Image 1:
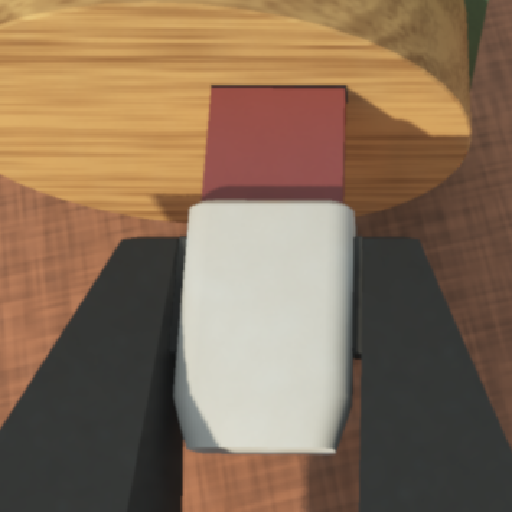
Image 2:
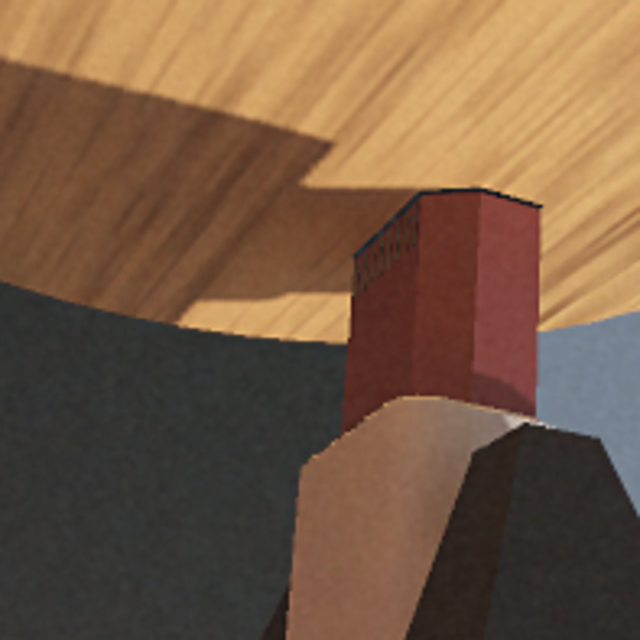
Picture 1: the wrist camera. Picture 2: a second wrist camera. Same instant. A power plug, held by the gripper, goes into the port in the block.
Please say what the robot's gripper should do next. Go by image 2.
It's lined up and straight, so guide it straight in.
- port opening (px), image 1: [281, 99]
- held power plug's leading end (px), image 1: [281, 100]
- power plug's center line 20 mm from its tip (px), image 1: [274, 234]
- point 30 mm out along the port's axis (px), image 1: [271, 306]
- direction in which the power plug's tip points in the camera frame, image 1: [0.00, -0.93, 0.37]
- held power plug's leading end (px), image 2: [437, 240]
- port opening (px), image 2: [436, 238]
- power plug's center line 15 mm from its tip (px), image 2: [427, 417]
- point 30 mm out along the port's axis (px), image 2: [417, 609]
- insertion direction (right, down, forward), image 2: [0.00, -0.93, 0.37]
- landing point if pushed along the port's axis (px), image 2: [437, 238]
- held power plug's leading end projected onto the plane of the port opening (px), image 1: [281, 99]
